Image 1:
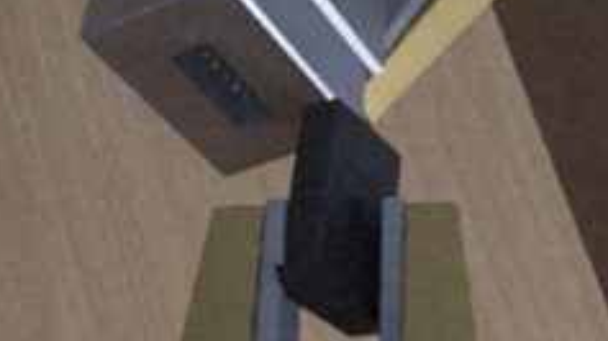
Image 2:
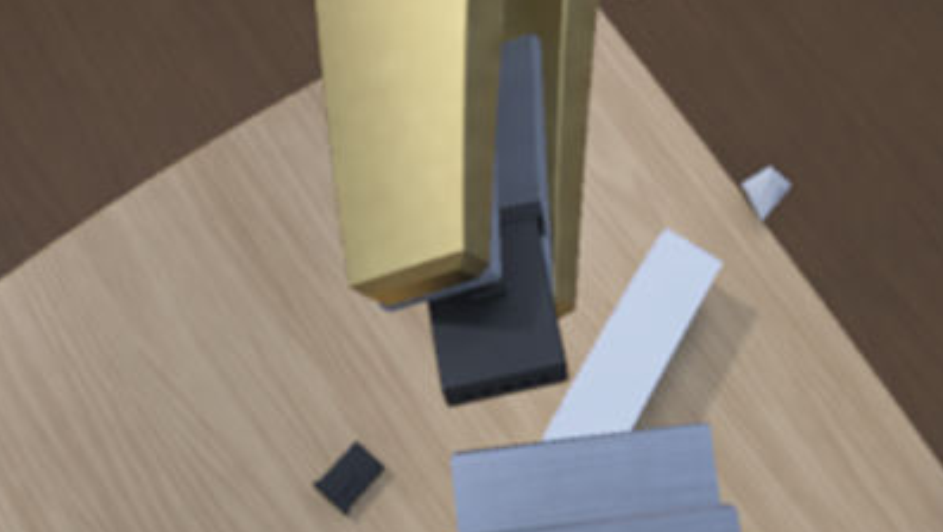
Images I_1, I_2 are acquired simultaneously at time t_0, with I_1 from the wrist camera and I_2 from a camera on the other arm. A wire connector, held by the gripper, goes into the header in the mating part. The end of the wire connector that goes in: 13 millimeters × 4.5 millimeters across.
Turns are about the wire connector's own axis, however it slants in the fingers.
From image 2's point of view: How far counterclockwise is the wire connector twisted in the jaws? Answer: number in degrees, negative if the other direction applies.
-27
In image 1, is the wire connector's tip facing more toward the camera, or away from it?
away
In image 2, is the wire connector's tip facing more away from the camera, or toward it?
toward
